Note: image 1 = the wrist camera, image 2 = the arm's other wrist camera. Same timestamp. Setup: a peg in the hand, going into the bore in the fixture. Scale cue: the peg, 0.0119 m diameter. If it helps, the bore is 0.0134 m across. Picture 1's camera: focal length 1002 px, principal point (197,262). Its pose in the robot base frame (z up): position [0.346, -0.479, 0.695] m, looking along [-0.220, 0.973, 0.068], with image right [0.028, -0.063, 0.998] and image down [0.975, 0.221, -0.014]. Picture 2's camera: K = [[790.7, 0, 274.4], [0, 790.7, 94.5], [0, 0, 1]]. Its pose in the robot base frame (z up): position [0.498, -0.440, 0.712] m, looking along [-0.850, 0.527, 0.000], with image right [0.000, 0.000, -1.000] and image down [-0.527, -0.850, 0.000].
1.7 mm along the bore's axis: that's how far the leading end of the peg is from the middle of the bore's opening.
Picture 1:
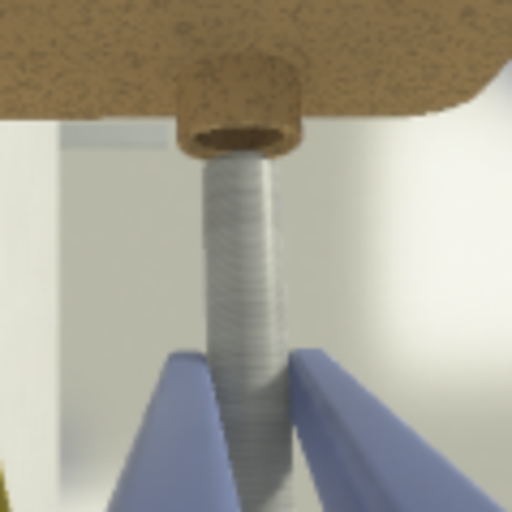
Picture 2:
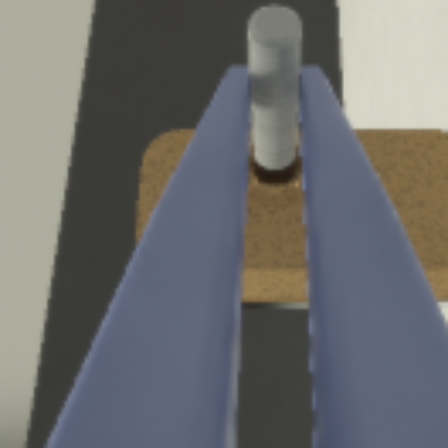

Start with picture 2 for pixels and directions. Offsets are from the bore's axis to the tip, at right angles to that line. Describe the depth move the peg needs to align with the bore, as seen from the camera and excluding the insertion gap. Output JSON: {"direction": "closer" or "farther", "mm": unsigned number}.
{"direction": "closer", "mm": 2.0}
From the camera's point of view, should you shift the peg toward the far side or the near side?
The near side
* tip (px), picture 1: (239,160)
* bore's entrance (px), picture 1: (239,144)
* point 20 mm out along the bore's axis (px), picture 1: (245,275)
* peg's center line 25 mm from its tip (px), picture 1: (246,323)
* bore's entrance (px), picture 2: (275,162)
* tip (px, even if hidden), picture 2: (274,153)
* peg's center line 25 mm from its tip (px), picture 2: (274,108)
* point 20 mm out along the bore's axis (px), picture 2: (275,128)
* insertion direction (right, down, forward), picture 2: [0.00, 0.53, 0.85]
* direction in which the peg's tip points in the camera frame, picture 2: [0.00, 0.53, 0.85]
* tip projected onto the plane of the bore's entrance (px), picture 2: (274,156)
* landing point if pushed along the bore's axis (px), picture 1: (239,149)
